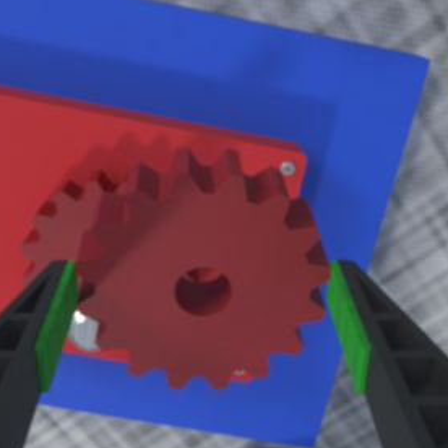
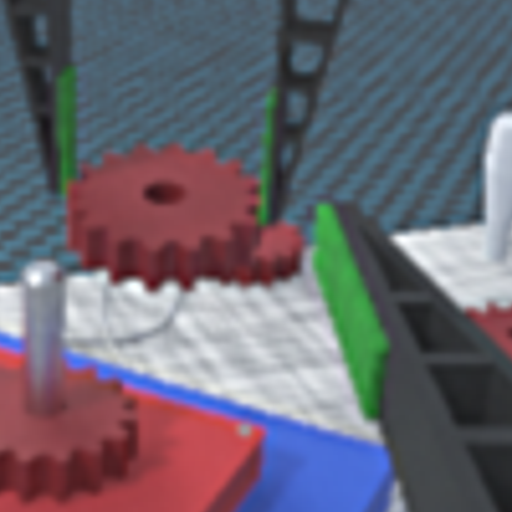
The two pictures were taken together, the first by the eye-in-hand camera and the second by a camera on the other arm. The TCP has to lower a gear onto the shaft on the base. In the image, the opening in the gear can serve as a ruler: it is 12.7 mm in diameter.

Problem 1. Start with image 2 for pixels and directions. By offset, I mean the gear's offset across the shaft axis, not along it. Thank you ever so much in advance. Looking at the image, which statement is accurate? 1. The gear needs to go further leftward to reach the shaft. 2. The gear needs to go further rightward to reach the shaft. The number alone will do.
1

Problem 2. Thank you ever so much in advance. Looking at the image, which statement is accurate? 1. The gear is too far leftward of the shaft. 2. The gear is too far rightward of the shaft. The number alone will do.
2

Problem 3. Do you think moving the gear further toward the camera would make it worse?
No

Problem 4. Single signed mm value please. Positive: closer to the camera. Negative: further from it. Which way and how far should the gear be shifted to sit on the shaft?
12.5

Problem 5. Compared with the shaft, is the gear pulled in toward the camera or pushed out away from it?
Pushed out

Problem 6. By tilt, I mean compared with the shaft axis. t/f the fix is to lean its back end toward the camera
false

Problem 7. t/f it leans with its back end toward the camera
true
